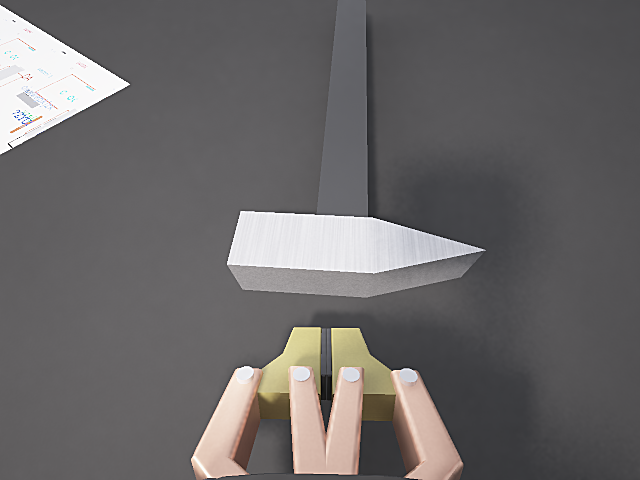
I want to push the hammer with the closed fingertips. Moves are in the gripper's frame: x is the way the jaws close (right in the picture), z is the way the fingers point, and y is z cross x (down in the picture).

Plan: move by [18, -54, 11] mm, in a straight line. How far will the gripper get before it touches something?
All the way
